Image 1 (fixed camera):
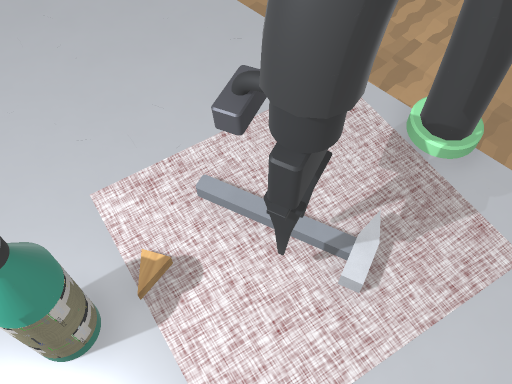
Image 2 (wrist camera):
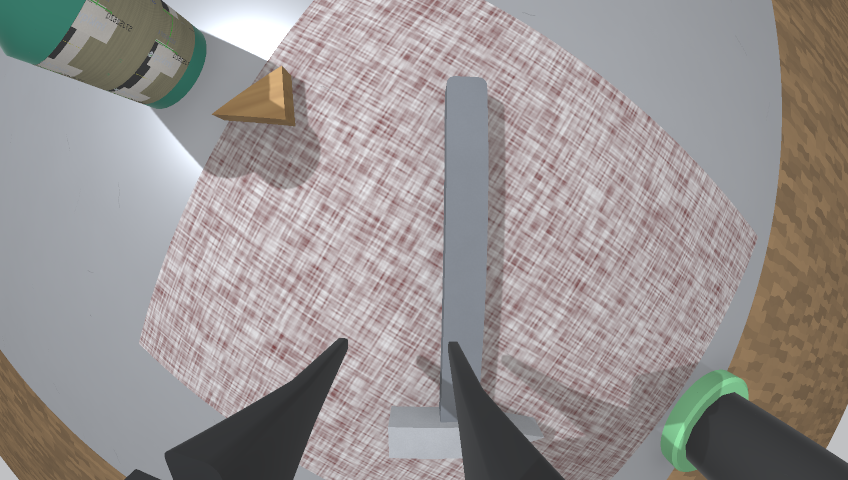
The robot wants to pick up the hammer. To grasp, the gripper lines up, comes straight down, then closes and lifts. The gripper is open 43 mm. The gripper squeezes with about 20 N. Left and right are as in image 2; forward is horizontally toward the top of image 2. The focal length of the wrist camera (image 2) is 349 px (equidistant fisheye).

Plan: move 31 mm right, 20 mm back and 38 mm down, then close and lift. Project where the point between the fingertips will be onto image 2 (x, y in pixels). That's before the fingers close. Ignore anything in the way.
(460, 354)

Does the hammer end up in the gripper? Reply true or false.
true
